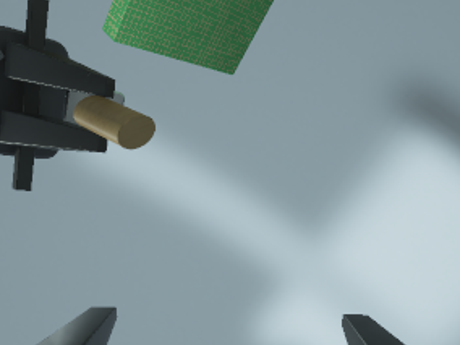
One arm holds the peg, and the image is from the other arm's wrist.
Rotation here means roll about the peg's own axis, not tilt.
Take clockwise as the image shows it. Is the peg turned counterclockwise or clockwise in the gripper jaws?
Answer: Counterclockwise
